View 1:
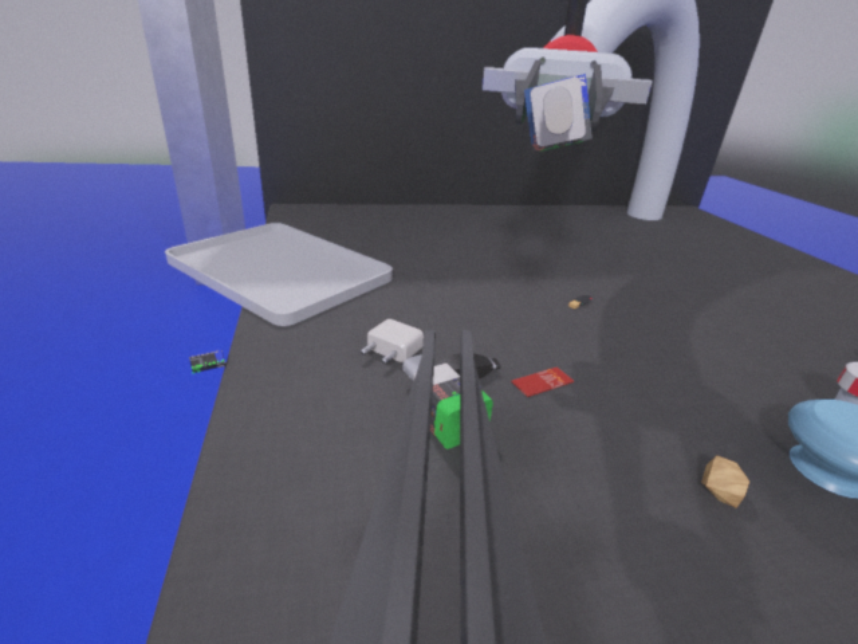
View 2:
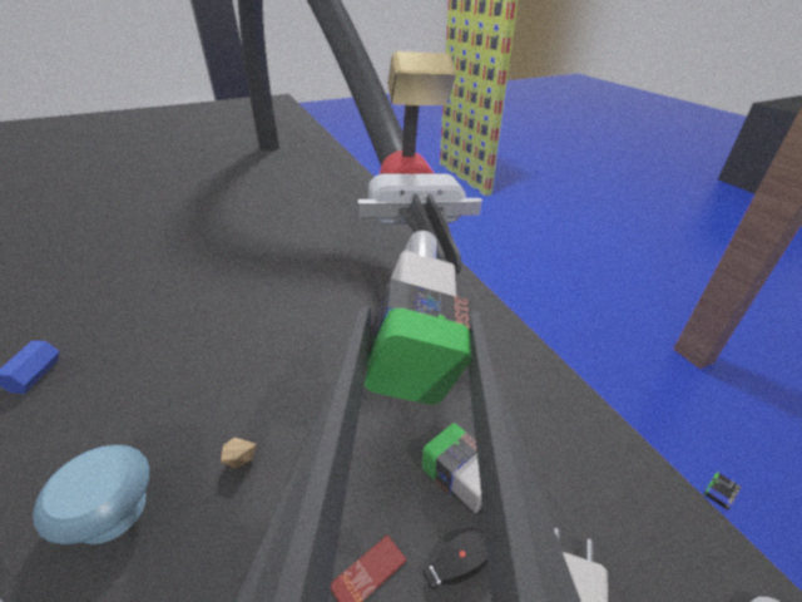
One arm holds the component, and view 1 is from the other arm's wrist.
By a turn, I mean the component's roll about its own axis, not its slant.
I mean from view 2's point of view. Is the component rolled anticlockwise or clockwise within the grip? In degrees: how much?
18° clockwise

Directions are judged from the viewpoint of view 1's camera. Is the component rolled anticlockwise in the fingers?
yes

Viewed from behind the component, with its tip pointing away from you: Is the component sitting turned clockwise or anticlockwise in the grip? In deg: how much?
18° clockwise

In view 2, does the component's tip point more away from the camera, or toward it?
away

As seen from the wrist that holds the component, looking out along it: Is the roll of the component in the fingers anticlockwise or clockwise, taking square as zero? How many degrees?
18° clockwise
